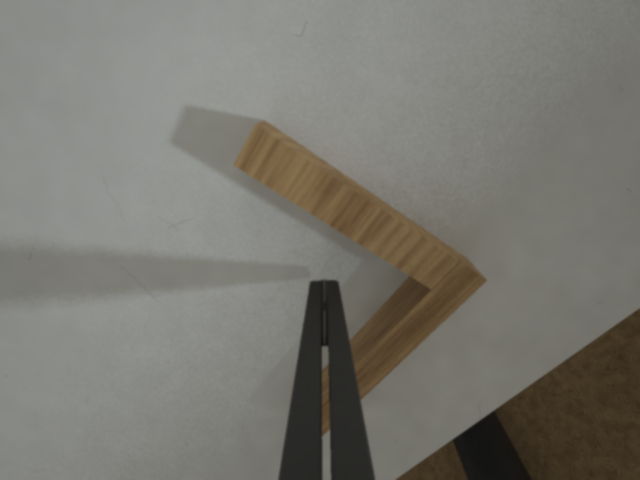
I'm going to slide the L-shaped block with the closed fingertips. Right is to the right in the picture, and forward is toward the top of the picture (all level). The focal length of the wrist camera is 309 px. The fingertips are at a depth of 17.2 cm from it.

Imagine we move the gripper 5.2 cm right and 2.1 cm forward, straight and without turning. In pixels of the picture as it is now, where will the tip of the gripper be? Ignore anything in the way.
[423, 251]

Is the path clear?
No.

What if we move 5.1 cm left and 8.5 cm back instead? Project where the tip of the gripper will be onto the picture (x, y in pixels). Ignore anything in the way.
[246, 391]

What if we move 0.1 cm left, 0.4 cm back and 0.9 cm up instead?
[322, 300]
